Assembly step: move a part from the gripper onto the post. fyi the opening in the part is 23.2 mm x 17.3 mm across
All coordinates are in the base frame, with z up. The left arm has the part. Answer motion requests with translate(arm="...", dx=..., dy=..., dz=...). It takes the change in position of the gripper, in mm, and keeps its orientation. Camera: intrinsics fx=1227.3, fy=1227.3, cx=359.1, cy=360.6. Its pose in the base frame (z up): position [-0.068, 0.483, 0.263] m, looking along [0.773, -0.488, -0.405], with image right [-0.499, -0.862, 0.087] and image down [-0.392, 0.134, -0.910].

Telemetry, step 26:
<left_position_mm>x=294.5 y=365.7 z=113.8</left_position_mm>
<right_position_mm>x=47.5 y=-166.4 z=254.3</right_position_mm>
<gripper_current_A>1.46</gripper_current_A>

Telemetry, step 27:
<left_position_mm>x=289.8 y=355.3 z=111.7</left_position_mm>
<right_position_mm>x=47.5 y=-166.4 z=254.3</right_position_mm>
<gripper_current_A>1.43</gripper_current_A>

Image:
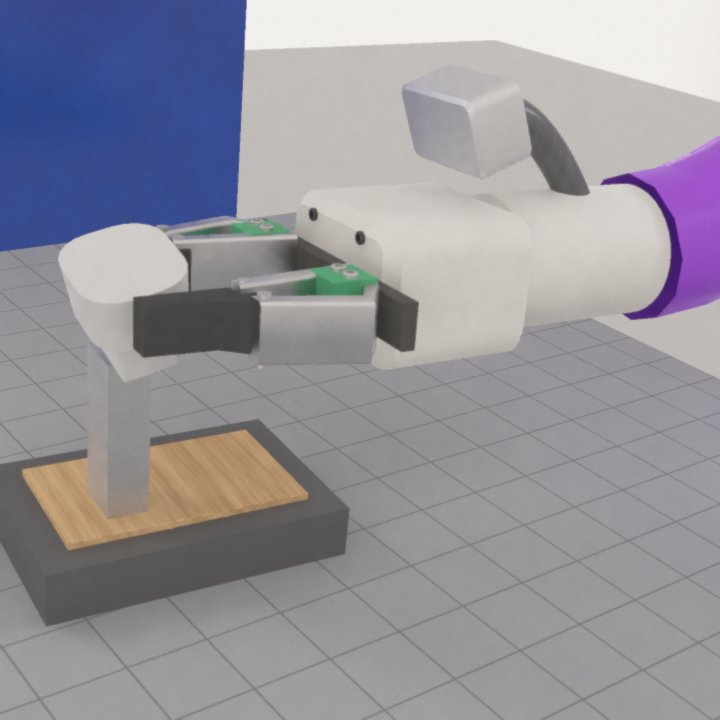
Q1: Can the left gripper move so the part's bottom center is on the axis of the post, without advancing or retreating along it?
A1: translate(arm="left", dx=12.9, dy=2.0, dz=0.0)
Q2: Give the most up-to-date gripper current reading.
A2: 1.43 A
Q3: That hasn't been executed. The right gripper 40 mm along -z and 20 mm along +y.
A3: translate(arm="right", dx=0.0, dy=20.0, dz=-40.0)
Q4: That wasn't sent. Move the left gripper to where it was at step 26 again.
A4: translate(arm="left", dx=4.7, dy=10.4, dz=2.1)
